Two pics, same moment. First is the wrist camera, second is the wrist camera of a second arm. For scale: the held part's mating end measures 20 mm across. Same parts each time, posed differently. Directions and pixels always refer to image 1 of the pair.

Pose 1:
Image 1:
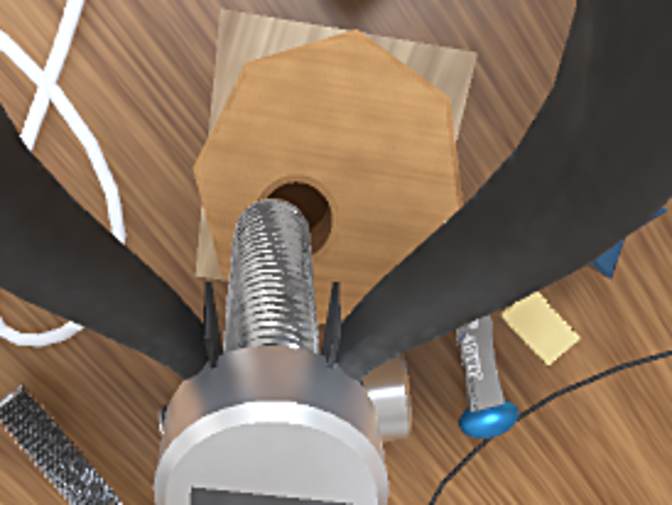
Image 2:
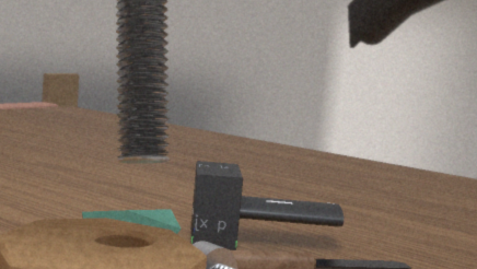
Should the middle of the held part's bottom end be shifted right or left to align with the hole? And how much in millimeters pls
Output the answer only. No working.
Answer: 5.7 mm right
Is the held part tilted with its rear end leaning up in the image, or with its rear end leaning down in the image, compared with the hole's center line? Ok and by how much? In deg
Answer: 15° down
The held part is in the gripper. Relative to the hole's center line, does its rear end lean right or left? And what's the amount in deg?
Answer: 3° right
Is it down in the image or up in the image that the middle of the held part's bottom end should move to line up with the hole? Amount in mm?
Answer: 0.7 mm down
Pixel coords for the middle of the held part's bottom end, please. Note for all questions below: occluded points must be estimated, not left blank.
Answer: [271, 235]
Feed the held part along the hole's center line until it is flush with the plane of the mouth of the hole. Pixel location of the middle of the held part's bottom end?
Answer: [276, 219]

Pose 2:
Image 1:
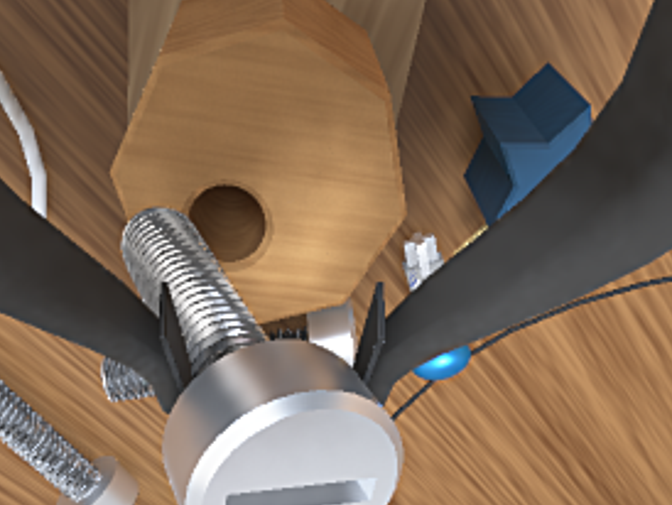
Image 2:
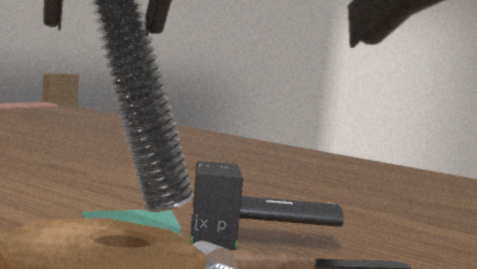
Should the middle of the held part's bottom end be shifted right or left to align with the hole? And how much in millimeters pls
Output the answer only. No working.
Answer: 16.6 mm right
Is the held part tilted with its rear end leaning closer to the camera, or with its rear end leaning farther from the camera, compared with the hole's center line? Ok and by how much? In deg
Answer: 5° closer
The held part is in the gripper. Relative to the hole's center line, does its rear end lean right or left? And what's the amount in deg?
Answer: 18° right
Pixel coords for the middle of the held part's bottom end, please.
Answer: [158, 243]
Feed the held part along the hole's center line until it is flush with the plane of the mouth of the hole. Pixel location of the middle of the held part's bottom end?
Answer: [164, 219]
